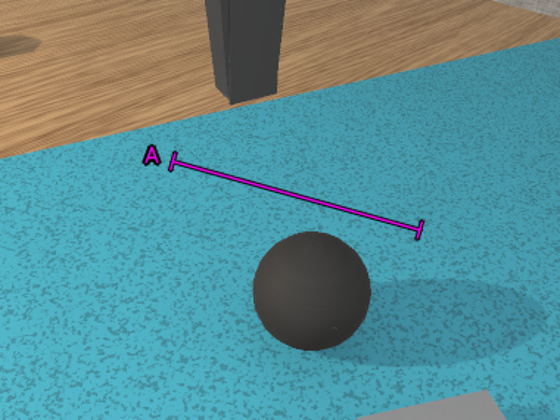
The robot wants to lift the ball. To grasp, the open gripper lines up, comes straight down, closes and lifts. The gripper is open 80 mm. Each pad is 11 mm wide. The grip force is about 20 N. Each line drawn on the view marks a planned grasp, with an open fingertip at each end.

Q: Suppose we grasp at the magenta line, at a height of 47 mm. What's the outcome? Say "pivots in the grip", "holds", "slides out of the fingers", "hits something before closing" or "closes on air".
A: closes on air
